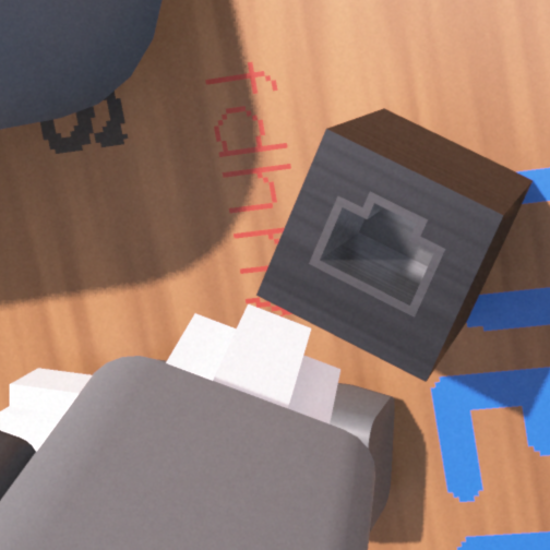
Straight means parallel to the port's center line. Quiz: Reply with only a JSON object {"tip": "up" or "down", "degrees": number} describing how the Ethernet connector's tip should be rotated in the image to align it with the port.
{"tip": "down", "degrees": 5}
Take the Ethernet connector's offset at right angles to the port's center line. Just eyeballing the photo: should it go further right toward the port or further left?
It should go further left.
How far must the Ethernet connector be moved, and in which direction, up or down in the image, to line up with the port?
1 mm down
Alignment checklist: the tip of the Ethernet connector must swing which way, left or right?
right
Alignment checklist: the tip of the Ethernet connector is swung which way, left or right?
left
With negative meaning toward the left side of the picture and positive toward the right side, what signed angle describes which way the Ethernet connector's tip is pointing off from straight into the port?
-14°
